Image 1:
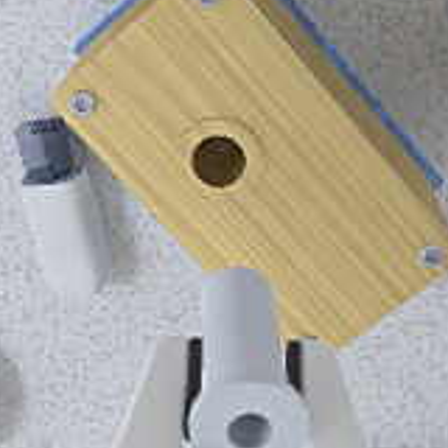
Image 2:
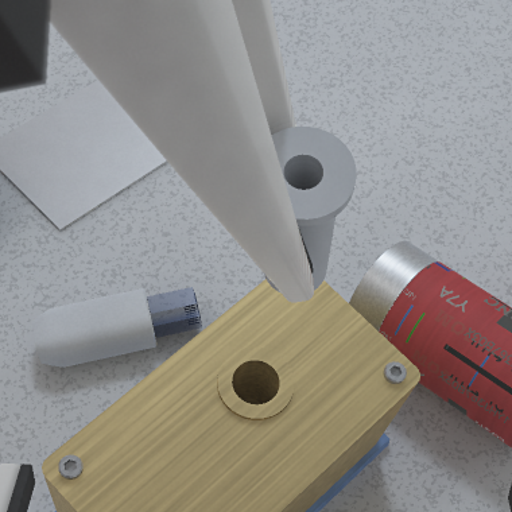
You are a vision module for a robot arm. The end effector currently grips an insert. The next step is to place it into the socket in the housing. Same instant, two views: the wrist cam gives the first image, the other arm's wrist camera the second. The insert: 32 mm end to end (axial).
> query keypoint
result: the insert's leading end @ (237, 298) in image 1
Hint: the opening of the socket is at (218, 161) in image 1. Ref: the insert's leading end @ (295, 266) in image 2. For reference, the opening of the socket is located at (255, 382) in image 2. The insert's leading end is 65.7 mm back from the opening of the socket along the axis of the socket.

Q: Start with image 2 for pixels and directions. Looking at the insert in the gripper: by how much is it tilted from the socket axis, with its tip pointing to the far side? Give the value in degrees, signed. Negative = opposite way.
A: 6
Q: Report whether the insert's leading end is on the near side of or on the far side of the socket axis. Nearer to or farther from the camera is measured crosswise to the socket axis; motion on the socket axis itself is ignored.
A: Near side
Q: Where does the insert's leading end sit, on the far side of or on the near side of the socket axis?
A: Near side
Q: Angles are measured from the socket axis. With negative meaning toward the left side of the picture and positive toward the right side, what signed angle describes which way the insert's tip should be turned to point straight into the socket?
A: -5°
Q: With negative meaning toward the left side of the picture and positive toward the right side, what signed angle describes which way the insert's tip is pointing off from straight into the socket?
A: +5°
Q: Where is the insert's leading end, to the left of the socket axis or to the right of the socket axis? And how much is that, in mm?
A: 1.4 mm right
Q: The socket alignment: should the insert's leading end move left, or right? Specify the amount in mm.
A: 1.4 mm left
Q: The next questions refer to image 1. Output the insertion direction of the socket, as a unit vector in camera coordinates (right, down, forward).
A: [0.03, -0.36, 0.93]
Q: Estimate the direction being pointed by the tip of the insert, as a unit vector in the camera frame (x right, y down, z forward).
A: [-0.04, -0.46, 0.89]
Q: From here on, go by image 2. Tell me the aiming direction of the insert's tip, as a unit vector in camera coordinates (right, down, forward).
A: [0.00, 0.32, 0.95]
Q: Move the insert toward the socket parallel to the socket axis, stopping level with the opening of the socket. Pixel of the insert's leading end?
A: (256, 402)
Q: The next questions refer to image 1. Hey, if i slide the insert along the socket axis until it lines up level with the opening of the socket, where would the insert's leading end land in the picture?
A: (243, 162)
